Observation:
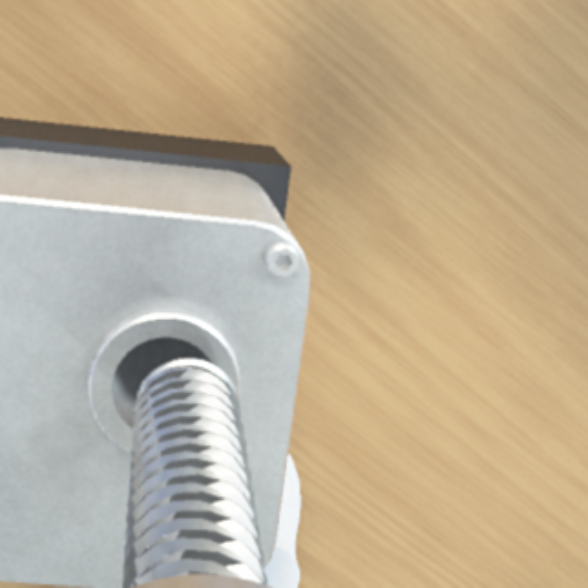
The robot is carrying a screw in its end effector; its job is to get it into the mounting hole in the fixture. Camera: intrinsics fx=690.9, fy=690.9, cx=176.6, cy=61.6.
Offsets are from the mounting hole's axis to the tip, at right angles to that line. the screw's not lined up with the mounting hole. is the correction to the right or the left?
to the left
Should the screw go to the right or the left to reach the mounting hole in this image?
The left
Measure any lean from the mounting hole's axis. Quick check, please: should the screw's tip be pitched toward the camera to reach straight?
No
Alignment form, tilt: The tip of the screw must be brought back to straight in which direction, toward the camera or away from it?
The tip must be brought back 5° away from the camera.
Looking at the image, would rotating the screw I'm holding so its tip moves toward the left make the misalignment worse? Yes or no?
No
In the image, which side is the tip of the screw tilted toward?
Right
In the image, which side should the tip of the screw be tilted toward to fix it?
Left
